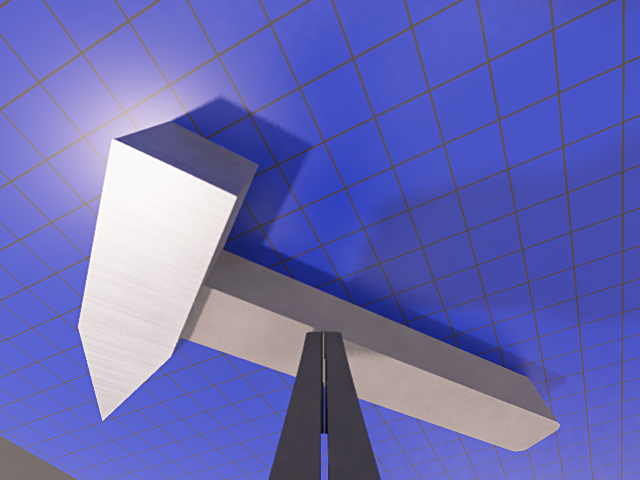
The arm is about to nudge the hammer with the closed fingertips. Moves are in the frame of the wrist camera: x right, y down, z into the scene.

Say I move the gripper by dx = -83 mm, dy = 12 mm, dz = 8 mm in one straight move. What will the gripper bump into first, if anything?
The hammer
